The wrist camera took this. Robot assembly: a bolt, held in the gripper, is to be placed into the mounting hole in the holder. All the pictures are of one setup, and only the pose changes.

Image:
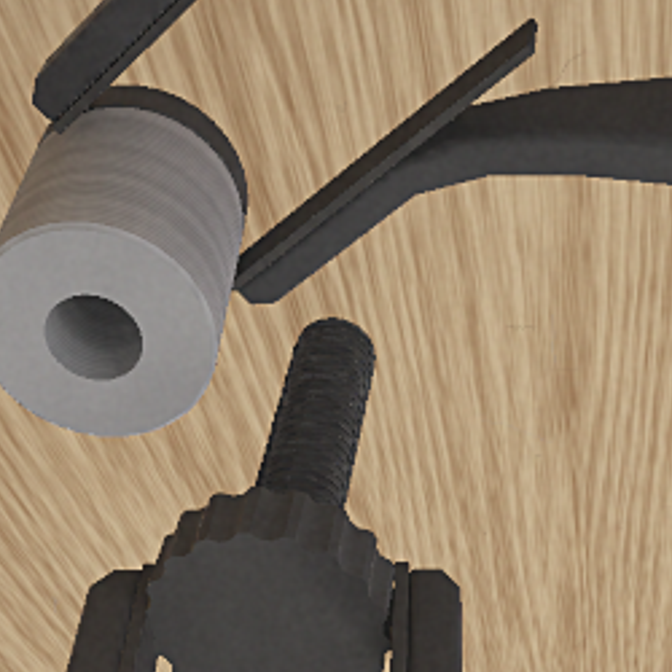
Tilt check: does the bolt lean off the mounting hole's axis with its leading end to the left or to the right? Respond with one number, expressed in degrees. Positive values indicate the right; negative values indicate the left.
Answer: +4
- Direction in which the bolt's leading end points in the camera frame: [0.09, -0.69, 0.71]

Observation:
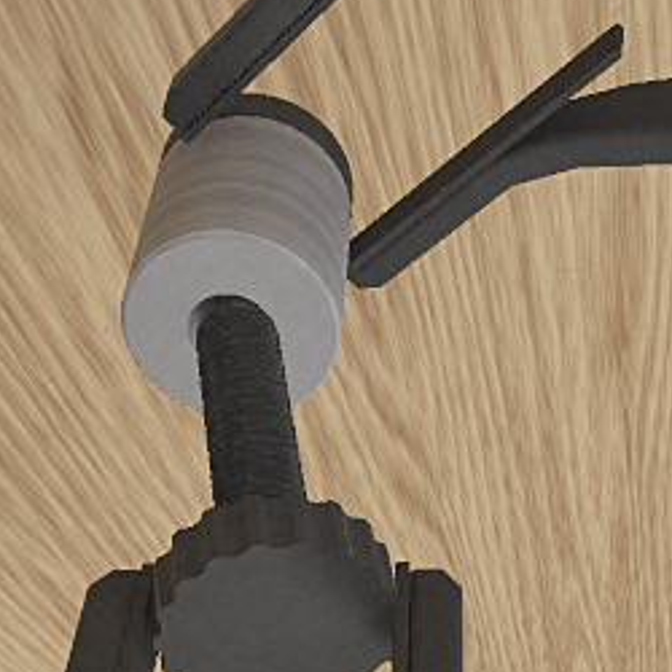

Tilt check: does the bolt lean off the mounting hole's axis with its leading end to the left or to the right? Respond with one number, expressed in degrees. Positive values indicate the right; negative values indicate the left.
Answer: -10

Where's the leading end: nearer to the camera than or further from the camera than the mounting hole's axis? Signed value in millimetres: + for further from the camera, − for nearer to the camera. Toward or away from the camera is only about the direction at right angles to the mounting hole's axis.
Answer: -8.3
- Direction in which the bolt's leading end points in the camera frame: [-0.16, -0.73, 0.67]

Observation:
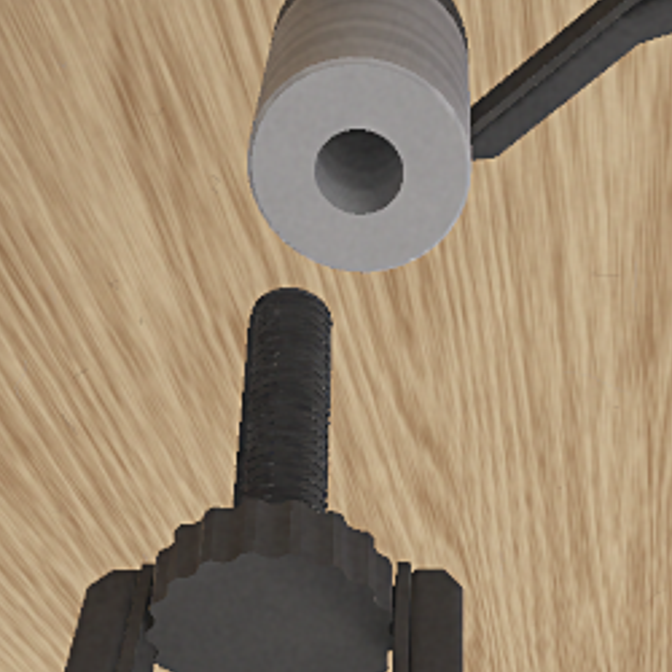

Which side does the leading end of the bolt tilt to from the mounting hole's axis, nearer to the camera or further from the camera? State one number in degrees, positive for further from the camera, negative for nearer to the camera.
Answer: -6

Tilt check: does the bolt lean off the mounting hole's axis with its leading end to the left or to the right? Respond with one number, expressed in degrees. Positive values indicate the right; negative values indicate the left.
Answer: -3

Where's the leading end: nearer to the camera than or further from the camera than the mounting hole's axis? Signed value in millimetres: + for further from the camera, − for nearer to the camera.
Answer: +2.4
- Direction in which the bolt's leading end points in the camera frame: [-0.02, -0.77, 0.64]

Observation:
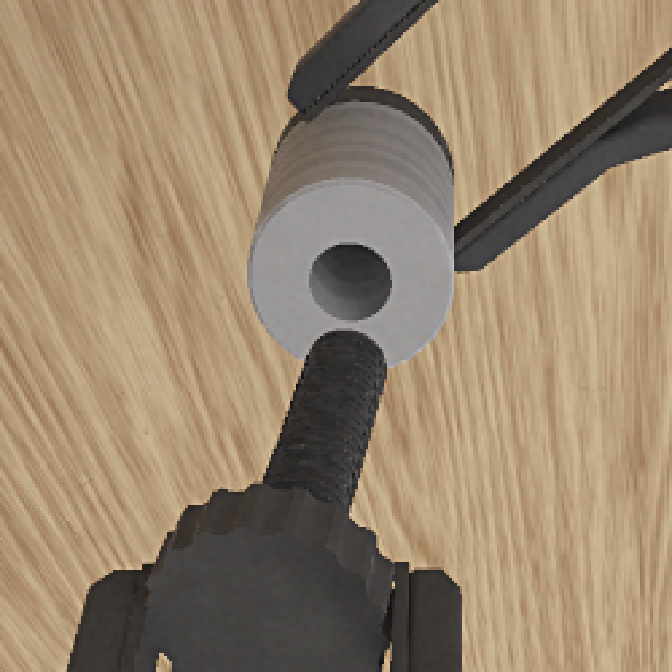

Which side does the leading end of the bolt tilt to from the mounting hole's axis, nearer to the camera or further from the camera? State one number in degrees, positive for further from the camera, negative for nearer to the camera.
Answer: -3

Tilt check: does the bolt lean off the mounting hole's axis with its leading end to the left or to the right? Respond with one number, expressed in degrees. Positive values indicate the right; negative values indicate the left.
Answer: +6

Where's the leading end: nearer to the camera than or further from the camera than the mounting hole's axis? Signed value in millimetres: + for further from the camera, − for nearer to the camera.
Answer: -3.8
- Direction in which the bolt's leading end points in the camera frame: [0.12, -0.66, 0.74]

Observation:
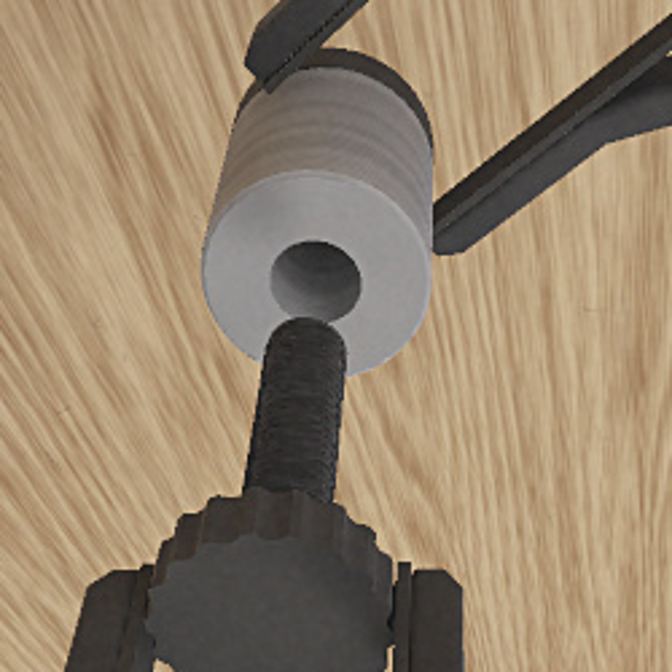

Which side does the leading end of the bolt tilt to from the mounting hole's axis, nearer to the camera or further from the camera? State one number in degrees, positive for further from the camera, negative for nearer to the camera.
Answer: 0

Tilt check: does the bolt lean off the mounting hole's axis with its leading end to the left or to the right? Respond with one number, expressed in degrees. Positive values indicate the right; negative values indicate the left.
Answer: 0

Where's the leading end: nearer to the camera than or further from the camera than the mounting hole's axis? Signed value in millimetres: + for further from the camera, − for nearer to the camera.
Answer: 0.0
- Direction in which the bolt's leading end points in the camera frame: [0.02, -0.70, 0.72]
